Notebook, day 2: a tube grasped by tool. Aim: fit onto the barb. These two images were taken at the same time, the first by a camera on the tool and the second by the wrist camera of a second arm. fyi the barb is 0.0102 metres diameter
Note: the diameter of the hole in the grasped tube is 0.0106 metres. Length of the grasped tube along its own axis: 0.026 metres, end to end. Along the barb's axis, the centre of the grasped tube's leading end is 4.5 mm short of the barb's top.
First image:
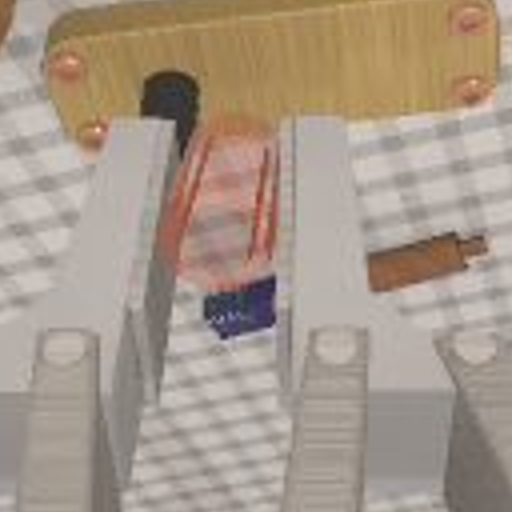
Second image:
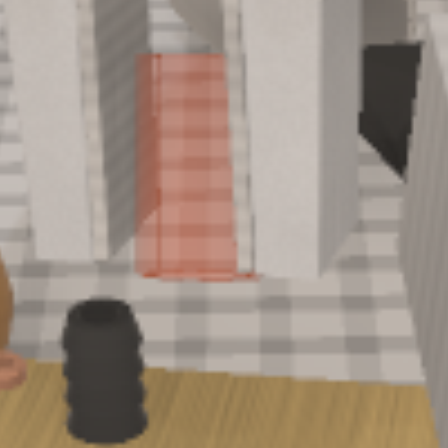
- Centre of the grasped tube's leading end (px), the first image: [236, 156]
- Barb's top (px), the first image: [165, 155]
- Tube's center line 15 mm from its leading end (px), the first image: [225, 200]
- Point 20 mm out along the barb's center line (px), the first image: [157, 255]
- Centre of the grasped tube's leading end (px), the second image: [200, 275]
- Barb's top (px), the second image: [99, 313]
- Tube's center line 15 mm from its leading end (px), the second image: [200, 149]
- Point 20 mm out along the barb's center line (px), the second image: [89, 162]
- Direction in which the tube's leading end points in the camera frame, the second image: [-0.01, 0.99, -0.11]
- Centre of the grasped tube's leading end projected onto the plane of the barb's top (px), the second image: [202, 309]
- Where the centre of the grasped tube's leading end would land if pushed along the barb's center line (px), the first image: [236, 135]

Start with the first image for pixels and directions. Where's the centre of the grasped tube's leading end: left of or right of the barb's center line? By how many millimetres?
11 mm right

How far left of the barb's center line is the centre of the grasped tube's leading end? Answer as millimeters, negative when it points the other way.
-11

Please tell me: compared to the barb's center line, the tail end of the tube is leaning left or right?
Left

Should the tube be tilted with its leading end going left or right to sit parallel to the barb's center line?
Left

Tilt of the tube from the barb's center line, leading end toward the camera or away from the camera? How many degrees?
22.7° away

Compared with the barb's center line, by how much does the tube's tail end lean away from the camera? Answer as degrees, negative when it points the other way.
-22.7

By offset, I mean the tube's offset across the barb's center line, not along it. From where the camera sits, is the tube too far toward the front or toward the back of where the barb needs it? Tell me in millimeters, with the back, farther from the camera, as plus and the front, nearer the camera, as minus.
-5 mm

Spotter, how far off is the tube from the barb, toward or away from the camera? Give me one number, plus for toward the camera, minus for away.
+5 mm
